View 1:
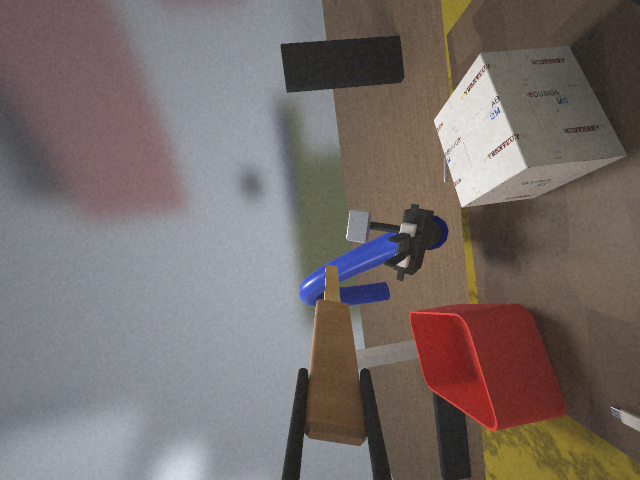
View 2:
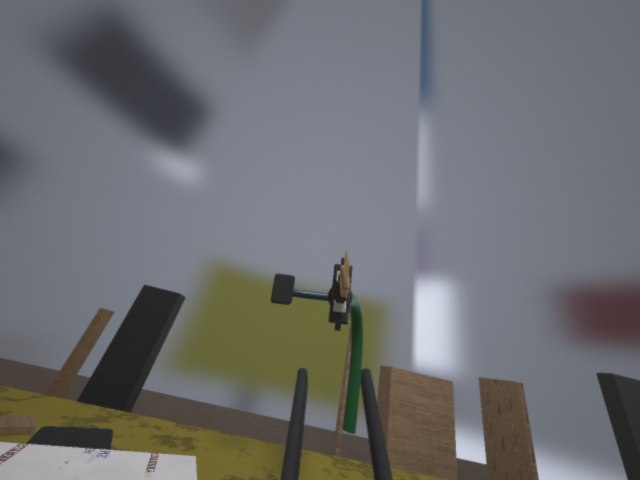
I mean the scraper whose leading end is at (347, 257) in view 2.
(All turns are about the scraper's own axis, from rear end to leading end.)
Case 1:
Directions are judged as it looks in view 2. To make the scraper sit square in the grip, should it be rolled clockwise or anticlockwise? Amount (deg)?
clockwise, 11°

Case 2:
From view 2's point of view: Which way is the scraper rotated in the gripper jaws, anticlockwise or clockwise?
anticlockwise

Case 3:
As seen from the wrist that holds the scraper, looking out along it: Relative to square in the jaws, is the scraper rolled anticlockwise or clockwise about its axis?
clockwise
